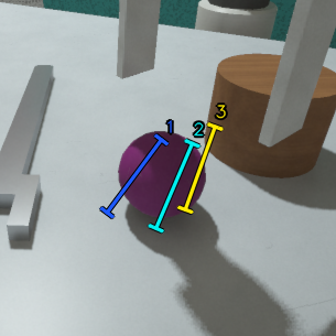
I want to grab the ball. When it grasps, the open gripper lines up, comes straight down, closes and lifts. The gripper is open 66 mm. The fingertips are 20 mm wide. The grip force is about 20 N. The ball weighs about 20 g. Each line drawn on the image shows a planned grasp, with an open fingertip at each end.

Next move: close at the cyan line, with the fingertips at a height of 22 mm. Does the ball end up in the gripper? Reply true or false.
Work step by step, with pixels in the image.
Open fingertips: (156, 228) and (192, 143)
Way in: clear.
The fingers overlap it by 17 mm from their tips.
Width at the pads: 38 mm
Once gripped, the pads press on it about 10° from head-on.
Weight: about 20 g
Center of mass: (161, 173), 8 mm horizontally from the middle of where it's gripped
The pads can hold that.
Answer: true
